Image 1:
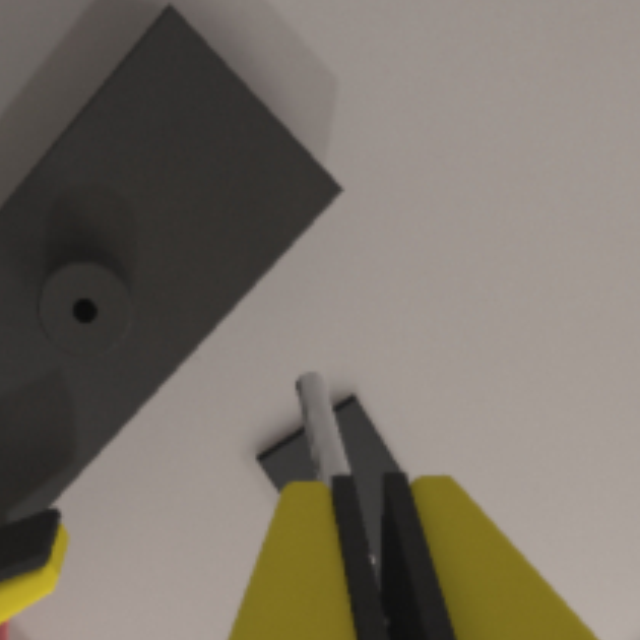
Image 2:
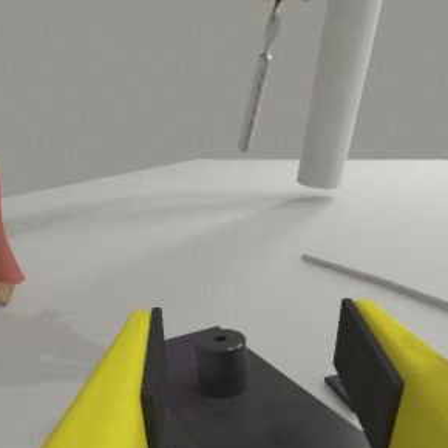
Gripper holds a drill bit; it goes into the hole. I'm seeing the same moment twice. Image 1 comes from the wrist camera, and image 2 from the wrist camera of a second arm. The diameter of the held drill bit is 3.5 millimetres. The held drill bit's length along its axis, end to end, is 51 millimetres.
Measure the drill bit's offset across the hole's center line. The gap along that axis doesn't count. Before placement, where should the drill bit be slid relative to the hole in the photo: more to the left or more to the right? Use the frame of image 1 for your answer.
It should be slid more to the left.

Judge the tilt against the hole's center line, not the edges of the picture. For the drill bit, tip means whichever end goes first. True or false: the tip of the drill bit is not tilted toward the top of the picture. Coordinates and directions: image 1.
False

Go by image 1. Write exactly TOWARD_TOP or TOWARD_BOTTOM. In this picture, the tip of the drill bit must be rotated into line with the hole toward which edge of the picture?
TOWARD_BOTTOM

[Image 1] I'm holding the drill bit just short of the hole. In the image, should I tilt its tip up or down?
Down
